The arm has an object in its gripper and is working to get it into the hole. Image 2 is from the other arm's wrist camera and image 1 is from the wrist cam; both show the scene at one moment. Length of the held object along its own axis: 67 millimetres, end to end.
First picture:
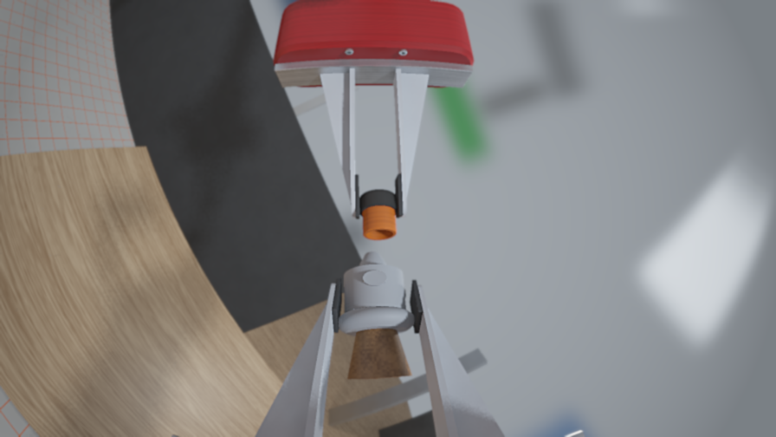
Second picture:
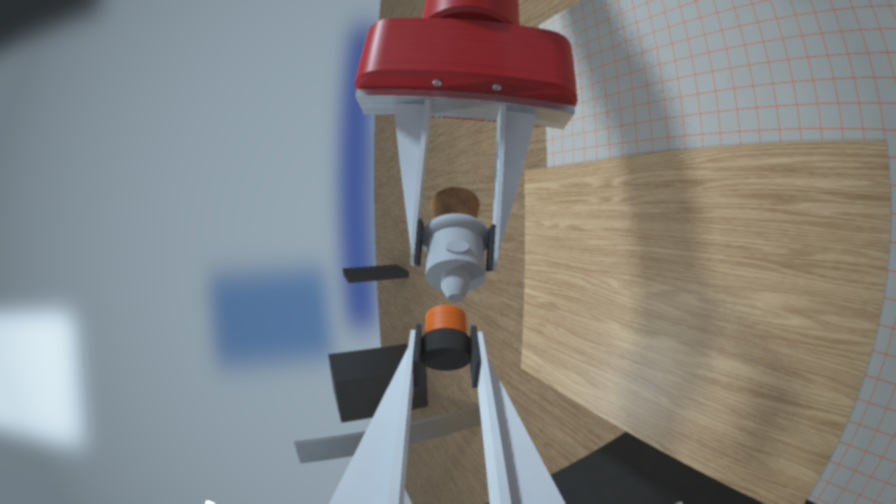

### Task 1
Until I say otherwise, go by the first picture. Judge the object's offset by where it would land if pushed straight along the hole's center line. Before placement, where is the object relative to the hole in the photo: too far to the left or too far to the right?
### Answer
It's too far to the left.

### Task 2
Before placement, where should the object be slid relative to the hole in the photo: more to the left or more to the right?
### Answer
It should be slid more to the right.

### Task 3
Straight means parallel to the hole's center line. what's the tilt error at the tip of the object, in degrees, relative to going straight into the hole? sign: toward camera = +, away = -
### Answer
-8°

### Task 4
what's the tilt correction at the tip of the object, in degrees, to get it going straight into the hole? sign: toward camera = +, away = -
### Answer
+8°

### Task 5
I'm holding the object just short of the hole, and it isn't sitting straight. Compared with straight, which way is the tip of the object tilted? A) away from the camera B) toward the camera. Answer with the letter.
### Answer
A
